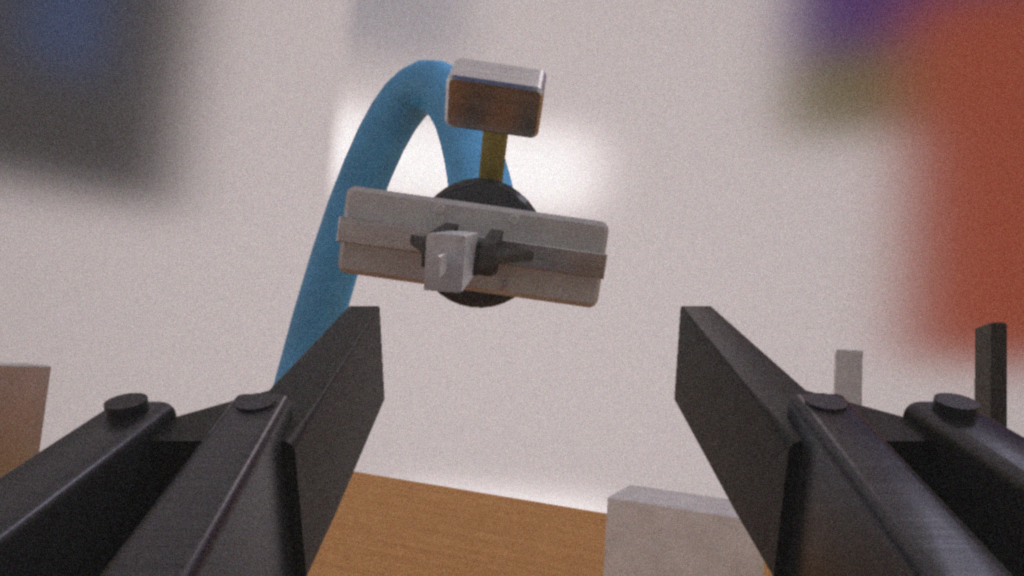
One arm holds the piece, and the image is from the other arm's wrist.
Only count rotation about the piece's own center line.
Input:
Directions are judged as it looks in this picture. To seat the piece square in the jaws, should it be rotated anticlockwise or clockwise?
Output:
clockwise

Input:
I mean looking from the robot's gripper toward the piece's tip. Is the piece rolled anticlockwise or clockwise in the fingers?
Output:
clockwise

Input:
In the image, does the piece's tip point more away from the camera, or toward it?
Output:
toward
